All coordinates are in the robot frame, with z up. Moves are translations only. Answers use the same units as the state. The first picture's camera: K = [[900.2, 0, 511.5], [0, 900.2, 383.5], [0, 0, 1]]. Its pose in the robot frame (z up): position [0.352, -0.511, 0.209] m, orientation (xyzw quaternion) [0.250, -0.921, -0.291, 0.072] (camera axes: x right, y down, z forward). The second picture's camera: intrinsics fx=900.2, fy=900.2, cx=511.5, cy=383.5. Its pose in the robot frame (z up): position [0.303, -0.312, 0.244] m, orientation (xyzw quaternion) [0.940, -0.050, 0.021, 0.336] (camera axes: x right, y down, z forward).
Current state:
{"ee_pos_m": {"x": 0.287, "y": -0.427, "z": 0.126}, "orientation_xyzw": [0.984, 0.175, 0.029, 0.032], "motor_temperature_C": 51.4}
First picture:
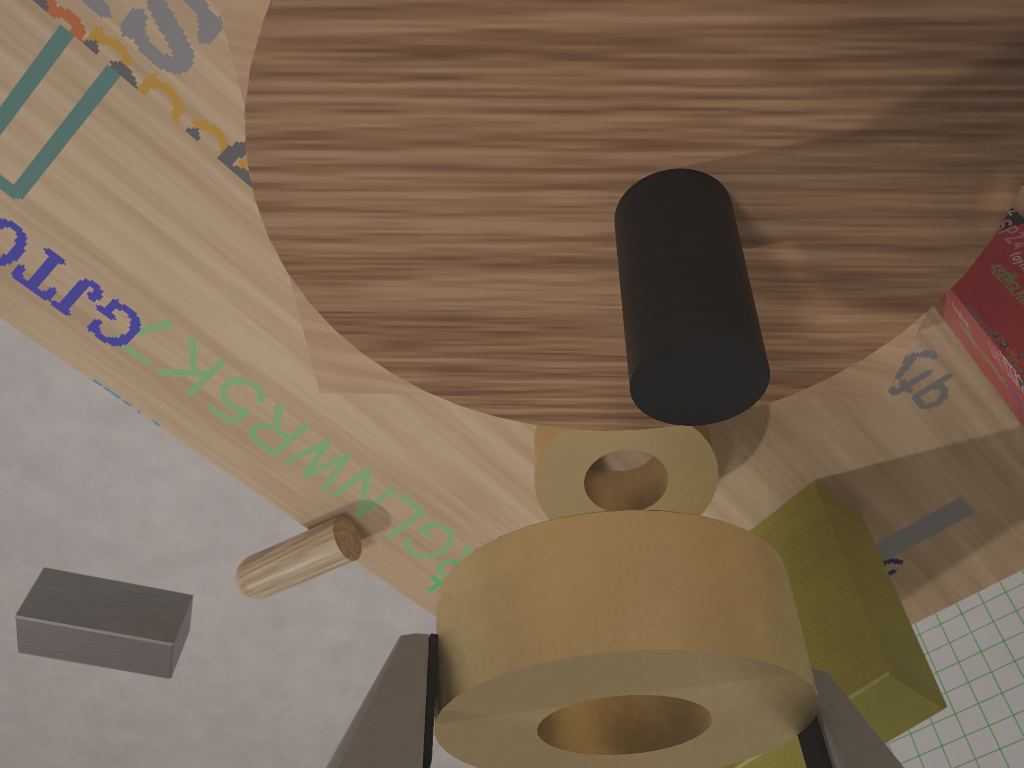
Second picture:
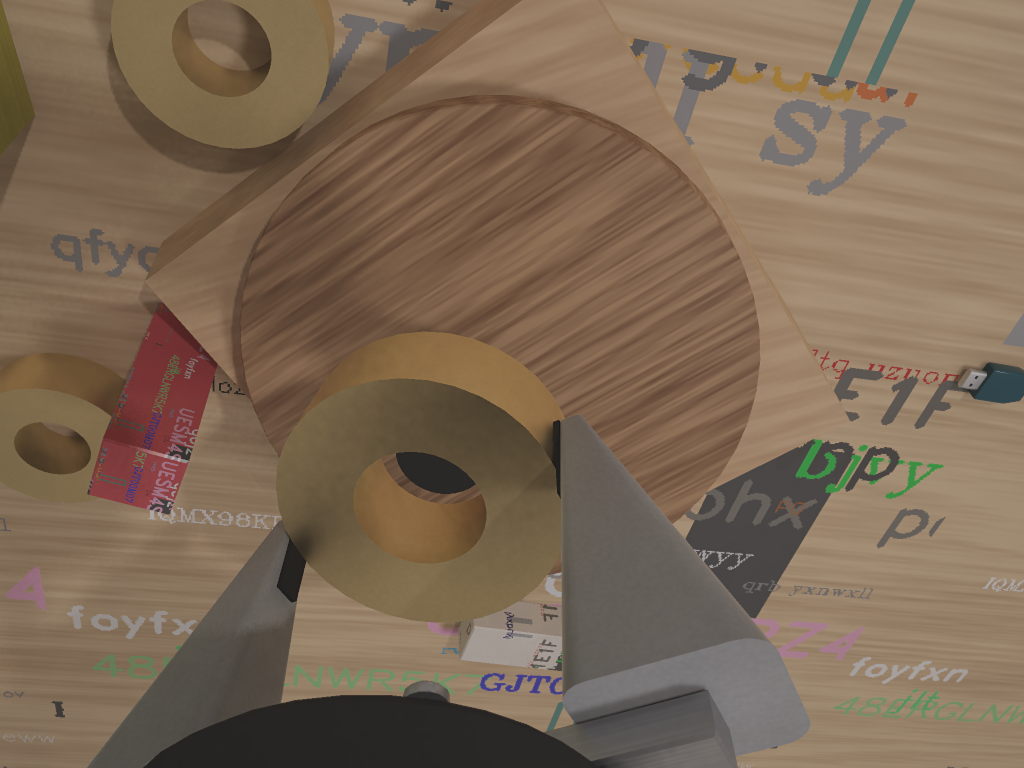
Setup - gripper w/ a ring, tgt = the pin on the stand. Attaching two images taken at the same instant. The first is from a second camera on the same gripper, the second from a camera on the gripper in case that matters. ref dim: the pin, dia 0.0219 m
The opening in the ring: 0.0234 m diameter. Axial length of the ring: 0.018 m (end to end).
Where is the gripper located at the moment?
{"x": 0.287, "y": -0.427, "z": 0.126}
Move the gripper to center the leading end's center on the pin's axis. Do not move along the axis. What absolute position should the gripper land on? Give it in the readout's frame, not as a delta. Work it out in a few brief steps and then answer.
Now at {"x": 0.287, "y": -0.427, "z": 0.126}
Move by {"x": -0.006, "y": -0.018, "z": 0.003}
x: 0.287 - 0.006 = 0.281
y: -0.427 - 0.018 = -0.445
z: 0.126 + 0.003 = 0.129
So: {"x": 0.281, "y": -0.445, "z": 0.129}
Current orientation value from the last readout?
[0.984, 0.175, 0.029, 0.032]
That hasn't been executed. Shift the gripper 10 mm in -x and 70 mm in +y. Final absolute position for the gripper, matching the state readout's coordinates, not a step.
{"x": 0.277, "y": -0.357, "z": 0.126}
